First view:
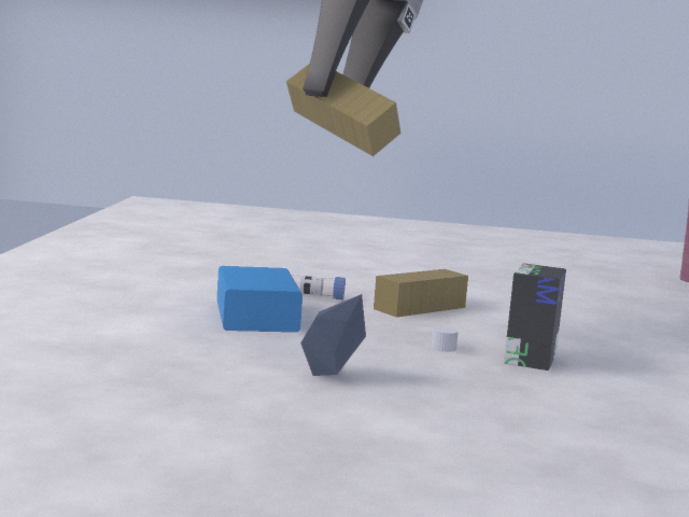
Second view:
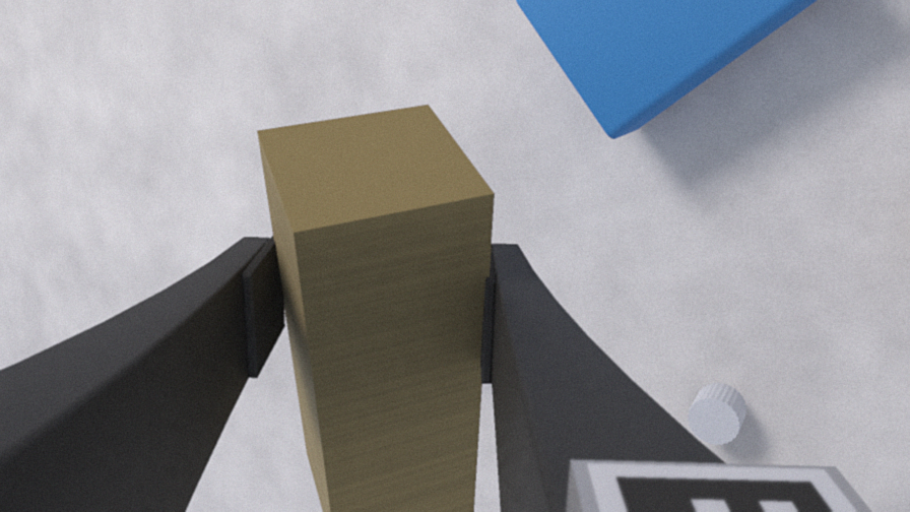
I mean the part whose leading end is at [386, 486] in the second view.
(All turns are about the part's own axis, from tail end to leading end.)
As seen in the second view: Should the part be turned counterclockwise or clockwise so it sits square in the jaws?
clockwise

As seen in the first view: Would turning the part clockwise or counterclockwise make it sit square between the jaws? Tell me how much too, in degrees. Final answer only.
counterclockwise, 21.5°

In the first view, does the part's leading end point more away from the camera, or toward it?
toward

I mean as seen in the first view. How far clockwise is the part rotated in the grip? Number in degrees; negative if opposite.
21.5

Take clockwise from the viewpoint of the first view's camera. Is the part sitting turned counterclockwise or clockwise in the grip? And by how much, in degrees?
clockwise, 21.5°
